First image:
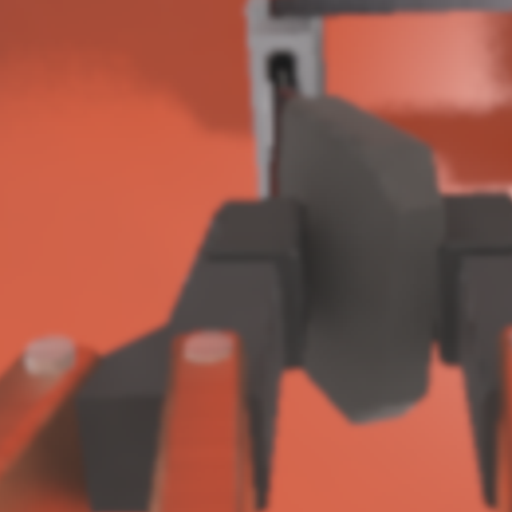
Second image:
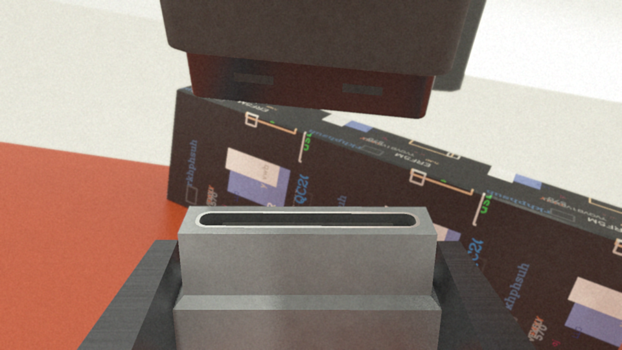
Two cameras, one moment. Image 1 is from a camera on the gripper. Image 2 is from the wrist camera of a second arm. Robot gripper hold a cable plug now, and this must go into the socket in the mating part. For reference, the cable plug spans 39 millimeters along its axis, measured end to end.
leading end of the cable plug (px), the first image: (279, 199)
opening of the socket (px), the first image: (286, 152)
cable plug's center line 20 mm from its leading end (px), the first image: (340, 249)
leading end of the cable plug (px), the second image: (308, 99)
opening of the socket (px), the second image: (307, 219)
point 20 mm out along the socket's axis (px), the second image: (308, 93)
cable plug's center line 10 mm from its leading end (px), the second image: (310, 41)
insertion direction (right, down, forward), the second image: [-0.01, 0.92, 0.39]
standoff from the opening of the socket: 19.1 mm
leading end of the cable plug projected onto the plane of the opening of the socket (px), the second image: (308, 219)
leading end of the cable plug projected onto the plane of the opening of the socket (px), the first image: (286, 152)

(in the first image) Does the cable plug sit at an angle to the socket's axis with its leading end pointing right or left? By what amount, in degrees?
25.7° left

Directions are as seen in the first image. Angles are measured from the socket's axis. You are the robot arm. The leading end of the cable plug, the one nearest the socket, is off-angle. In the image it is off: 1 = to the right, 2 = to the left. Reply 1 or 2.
2

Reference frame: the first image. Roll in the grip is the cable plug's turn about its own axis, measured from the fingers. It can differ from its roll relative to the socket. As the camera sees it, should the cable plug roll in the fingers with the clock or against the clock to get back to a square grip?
against the clock

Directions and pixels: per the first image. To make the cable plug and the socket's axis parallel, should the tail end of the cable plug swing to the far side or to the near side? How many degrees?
6.8° to the far side

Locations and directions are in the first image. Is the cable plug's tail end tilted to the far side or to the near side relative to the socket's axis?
near side

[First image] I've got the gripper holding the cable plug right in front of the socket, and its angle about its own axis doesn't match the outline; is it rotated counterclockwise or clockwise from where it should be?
It's rotated 6.3° clockwise from where it should be.

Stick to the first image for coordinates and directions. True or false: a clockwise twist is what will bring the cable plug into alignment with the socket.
False

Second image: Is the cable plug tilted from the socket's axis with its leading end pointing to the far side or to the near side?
far side

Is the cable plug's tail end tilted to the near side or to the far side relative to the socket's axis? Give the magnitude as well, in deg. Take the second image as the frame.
26.5° to the near side
